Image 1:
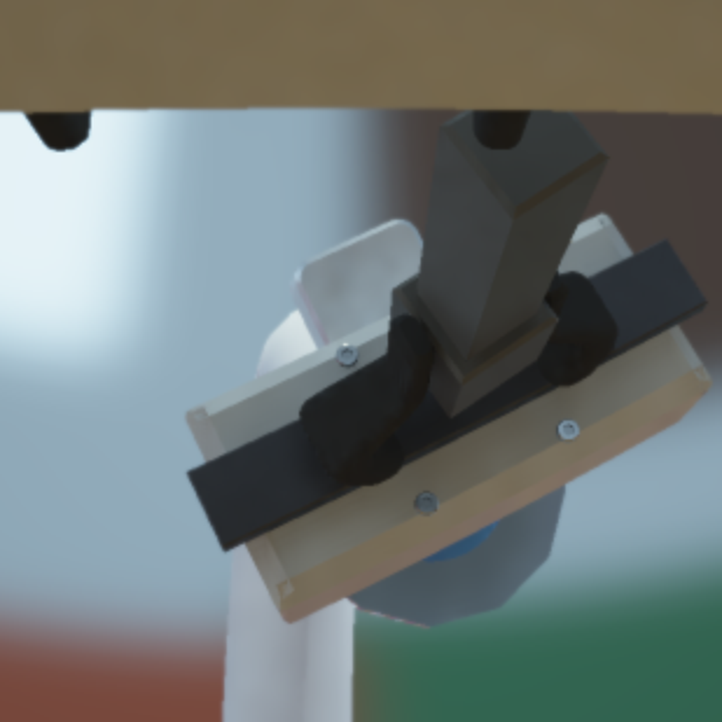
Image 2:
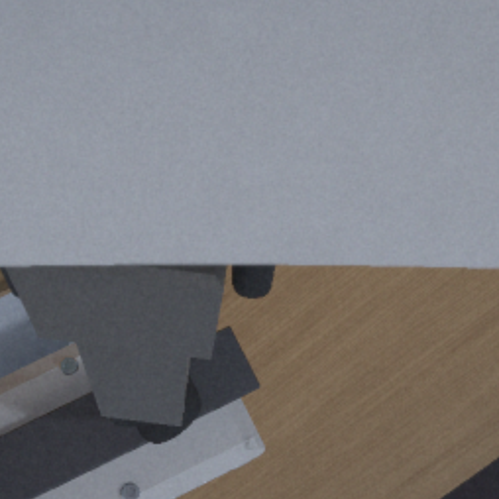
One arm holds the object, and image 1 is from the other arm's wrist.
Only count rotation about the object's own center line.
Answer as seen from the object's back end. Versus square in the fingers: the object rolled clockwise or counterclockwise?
clockwise
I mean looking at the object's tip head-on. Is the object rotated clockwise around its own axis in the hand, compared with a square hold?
no
